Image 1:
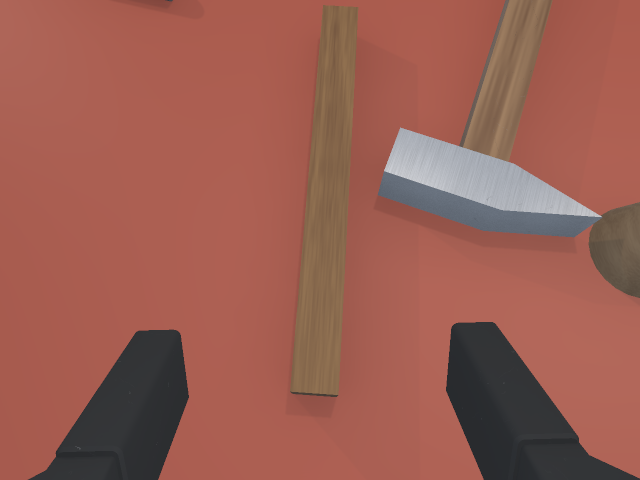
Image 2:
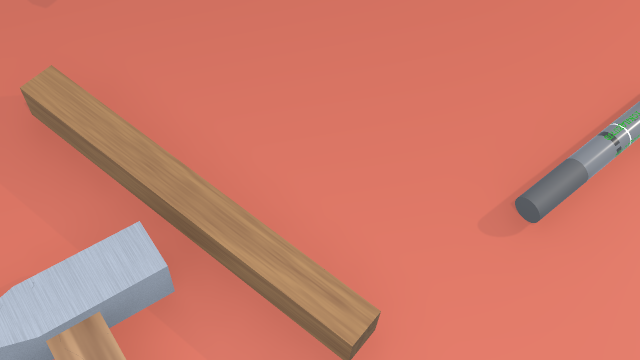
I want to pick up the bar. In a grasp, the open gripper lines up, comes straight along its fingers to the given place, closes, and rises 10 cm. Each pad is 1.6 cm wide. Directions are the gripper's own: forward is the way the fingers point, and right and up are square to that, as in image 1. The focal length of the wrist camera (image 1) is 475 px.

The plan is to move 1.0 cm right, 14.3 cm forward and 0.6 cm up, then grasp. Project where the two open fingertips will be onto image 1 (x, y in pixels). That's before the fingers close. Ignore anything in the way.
(274, 188) and (390, 186)

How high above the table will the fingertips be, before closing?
3.0 cm

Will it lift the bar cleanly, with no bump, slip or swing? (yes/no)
no
